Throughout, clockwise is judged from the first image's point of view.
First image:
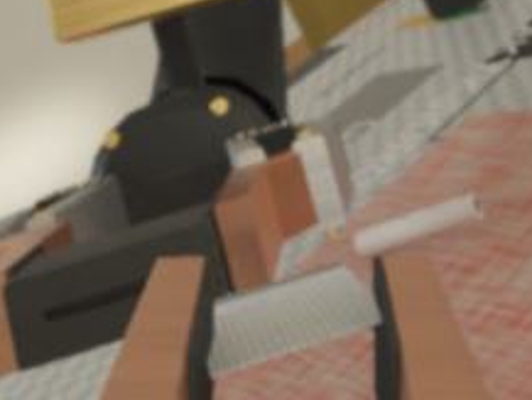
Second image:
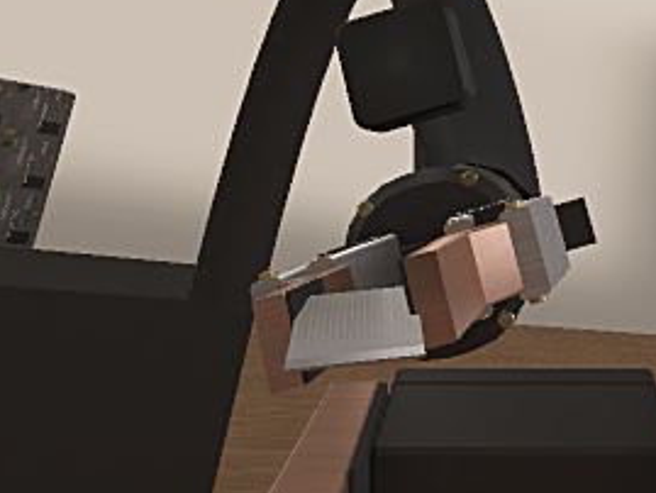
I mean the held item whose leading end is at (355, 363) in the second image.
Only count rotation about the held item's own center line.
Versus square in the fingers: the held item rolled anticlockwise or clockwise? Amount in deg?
13.5 deg anticlockwise
